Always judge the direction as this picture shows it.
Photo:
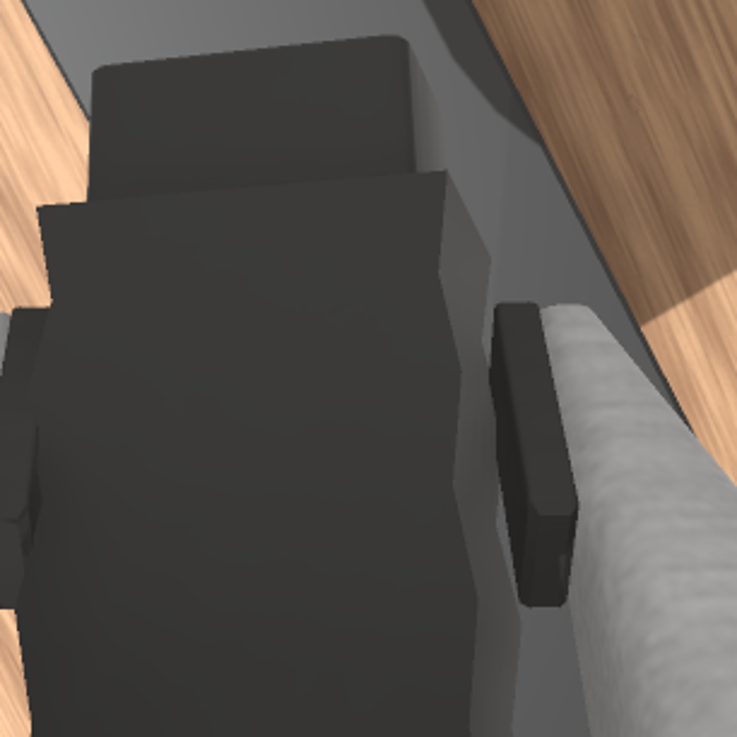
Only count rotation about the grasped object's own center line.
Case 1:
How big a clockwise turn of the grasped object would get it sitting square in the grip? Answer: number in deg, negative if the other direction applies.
14
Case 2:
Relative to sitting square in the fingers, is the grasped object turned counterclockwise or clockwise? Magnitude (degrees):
14° counterclockwise
